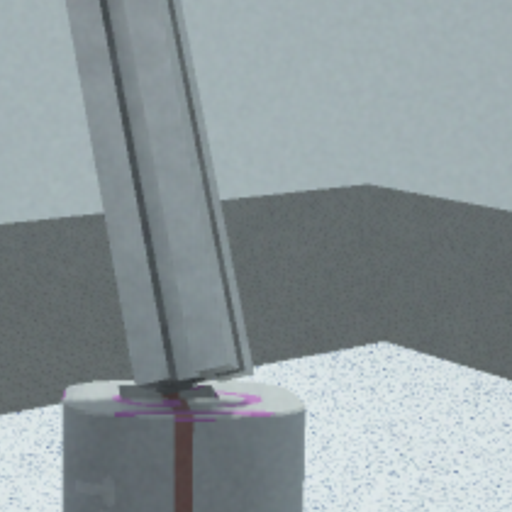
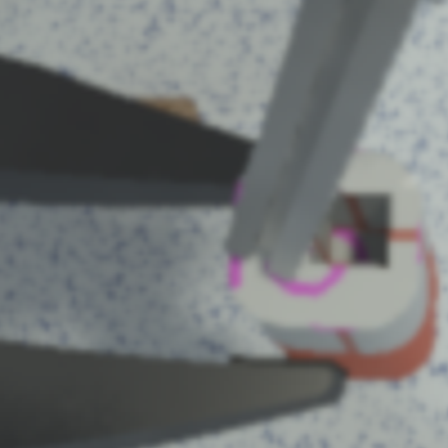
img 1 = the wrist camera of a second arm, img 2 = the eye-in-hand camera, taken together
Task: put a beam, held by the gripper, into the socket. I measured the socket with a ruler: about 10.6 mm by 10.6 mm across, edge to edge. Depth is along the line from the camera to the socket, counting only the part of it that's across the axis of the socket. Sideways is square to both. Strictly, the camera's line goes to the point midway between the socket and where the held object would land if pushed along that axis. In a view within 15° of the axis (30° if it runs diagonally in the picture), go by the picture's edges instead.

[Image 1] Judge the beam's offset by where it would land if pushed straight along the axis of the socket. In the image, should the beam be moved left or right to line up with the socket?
Left
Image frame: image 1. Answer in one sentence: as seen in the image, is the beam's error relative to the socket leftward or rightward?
Its error is rightward.
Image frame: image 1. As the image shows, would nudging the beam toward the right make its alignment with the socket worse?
Yes
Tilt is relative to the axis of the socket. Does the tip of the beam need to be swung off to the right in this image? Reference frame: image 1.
No.
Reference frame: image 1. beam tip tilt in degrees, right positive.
11
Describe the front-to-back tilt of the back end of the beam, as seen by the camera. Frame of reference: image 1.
Leaning away from the camera
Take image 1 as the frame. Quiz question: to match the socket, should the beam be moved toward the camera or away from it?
Away from it
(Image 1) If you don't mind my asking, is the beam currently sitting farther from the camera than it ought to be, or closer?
closer
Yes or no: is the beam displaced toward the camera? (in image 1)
Yes
